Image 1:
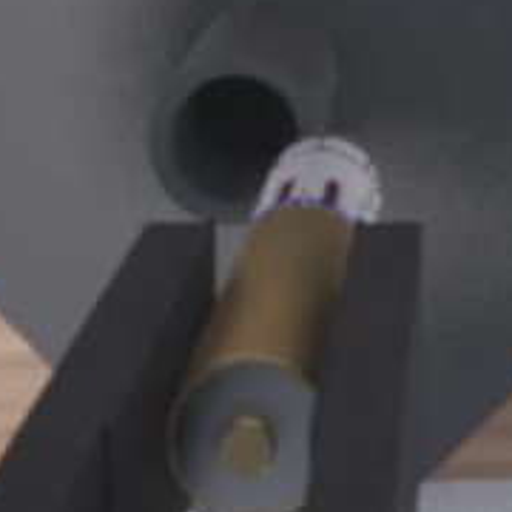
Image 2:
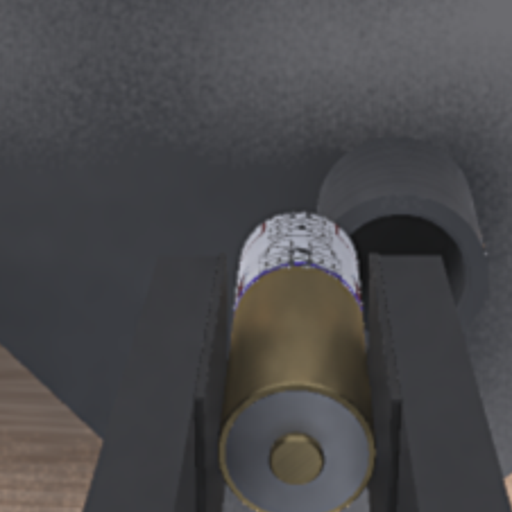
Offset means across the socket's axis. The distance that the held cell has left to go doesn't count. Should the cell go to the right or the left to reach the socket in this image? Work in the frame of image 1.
The left

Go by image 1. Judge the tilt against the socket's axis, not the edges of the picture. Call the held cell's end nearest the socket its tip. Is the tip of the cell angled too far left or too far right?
Too far right

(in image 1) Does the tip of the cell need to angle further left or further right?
Further left
